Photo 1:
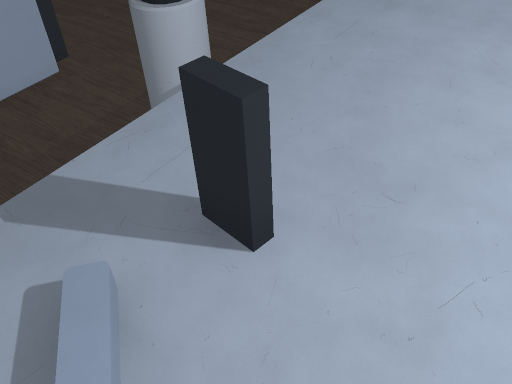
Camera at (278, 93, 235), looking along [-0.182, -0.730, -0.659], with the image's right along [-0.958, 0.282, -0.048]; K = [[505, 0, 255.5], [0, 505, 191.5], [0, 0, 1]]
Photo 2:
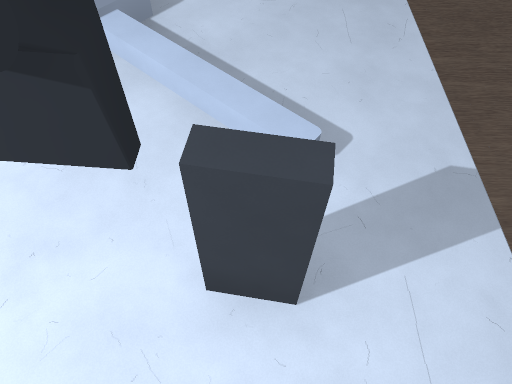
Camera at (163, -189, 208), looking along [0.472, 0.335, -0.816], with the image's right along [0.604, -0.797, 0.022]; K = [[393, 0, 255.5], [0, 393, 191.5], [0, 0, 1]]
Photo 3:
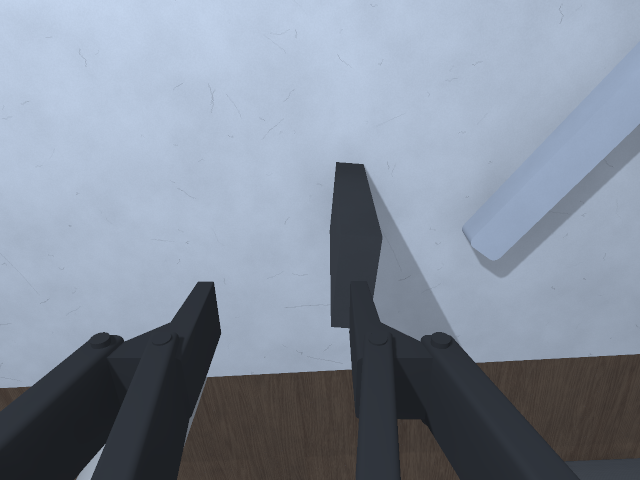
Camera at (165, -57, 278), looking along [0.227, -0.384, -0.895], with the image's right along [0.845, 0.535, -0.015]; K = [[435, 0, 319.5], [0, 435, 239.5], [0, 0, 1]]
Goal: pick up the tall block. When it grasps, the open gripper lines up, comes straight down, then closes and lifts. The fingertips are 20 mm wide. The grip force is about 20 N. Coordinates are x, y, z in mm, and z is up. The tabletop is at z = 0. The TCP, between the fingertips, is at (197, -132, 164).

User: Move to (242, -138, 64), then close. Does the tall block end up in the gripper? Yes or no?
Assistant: Yes

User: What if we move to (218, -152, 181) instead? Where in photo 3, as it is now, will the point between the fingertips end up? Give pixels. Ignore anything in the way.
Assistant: (302, 412)

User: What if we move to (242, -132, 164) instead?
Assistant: (397, 367)

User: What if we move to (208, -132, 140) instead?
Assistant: (314, 283)

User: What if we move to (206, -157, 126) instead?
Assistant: (278, 305)

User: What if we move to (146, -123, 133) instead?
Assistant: (177, 170)

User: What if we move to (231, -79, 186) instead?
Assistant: (503, 270)

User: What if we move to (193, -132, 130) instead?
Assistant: (281, 250)
